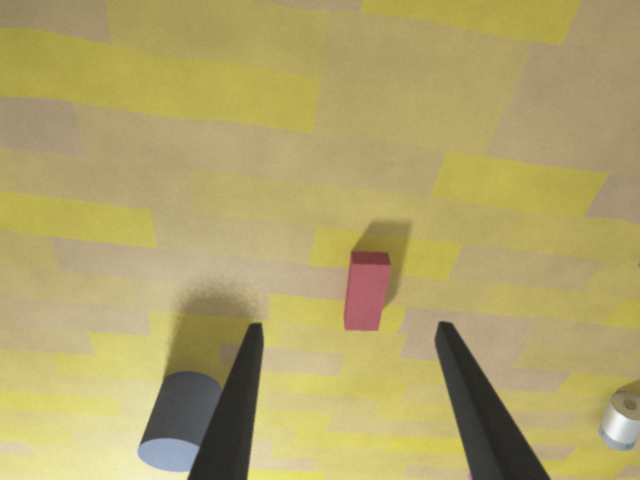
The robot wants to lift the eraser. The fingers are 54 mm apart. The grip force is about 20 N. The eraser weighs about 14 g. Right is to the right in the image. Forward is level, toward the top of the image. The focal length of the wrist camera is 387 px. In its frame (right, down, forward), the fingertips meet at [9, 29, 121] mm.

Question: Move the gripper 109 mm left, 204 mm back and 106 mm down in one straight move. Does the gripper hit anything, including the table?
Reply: Yes.

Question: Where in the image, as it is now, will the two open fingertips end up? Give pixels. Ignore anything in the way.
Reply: [167, 400] and [232, 400]

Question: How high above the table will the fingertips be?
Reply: 4 mm
